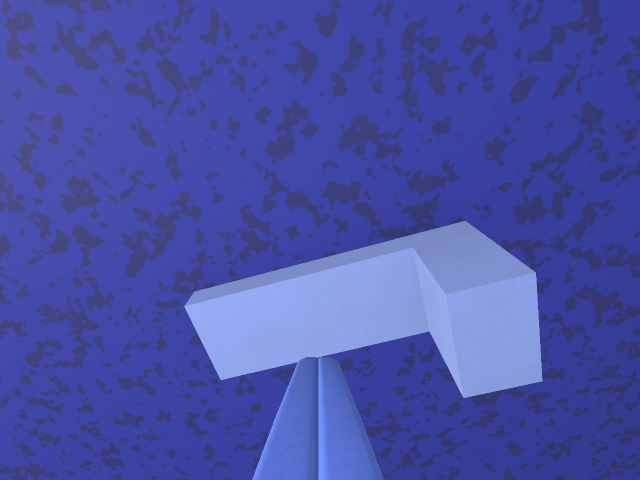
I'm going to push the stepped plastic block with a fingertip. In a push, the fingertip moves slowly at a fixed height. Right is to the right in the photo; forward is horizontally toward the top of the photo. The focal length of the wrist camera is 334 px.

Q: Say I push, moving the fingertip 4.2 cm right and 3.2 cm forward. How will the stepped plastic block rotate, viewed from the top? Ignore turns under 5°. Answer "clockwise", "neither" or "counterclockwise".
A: clockwise

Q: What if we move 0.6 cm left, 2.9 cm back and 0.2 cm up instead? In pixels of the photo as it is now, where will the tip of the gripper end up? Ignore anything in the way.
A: [297, 456]

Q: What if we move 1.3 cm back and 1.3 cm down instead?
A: [318, 370]

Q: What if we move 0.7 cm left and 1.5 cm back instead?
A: [294, 410]

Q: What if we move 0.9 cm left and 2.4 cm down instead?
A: [289, 313]
